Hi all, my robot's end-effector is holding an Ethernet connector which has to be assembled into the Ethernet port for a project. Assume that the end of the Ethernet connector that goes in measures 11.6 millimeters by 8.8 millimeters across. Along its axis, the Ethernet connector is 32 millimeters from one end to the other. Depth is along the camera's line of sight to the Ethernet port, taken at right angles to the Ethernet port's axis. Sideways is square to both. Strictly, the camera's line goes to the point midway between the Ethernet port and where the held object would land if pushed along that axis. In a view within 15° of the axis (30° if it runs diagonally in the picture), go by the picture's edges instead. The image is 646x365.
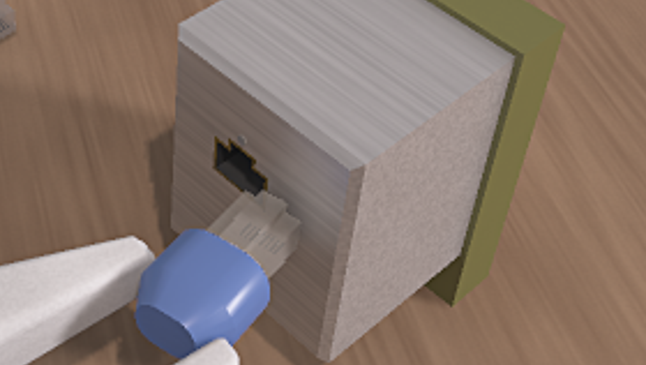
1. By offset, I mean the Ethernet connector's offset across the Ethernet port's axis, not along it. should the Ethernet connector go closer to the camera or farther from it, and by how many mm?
farther from the camera, 3 mm
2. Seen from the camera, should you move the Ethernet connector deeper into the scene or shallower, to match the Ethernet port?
Deeper
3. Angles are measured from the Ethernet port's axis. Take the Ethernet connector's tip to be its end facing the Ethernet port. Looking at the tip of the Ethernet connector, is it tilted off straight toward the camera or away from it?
Away
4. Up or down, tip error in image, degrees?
Up 8°
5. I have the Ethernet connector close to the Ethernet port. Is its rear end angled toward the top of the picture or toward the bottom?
Bottom
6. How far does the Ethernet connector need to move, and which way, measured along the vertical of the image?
10 mm toward the top
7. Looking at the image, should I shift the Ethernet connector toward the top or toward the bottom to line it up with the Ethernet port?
Shift it toward the top of the image.
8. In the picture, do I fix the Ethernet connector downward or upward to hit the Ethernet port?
Fix it upward in the picture.
